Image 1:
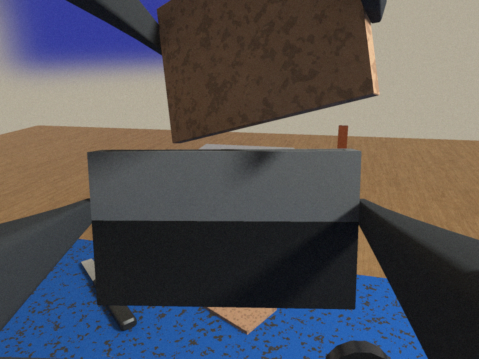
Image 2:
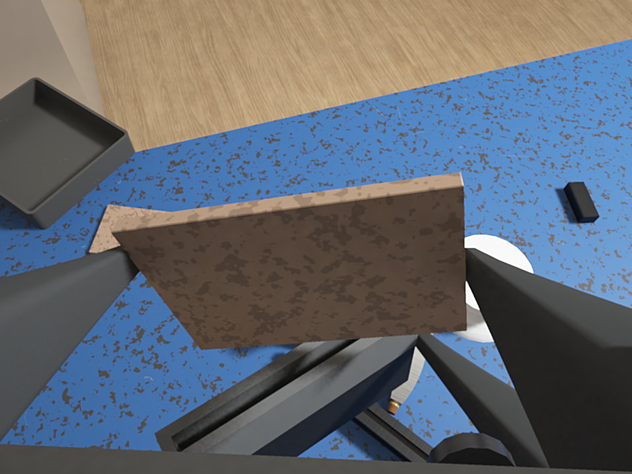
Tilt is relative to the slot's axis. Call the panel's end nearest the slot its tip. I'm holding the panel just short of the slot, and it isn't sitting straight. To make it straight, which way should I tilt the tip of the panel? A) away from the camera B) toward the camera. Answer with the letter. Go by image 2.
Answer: A
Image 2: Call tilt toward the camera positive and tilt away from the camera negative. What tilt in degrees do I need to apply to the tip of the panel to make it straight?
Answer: -5°
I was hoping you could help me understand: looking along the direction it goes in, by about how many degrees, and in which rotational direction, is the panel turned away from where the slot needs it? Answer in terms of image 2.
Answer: 36° clockwise
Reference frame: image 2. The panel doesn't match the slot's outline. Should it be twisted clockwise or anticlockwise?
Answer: anticlockwise
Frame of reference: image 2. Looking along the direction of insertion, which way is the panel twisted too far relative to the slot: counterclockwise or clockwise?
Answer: clockwise
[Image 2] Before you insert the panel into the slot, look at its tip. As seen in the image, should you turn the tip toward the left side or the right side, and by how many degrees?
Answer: The left side, 10 degrees
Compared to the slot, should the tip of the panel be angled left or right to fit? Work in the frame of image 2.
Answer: Left.
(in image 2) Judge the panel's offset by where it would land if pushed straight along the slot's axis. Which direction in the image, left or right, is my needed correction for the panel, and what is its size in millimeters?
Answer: Left, 8 mm
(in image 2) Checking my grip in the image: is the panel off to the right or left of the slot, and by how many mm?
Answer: Right, 8 mm
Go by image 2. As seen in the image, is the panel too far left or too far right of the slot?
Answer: Too far right
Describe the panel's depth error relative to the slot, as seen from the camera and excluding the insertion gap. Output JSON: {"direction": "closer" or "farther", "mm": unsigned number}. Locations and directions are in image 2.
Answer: {"direction": "farther", "mm": 4}
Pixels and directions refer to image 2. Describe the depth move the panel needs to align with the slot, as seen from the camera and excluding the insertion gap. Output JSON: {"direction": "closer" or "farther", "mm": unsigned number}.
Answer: {"direction": "closer", "mm": 4}
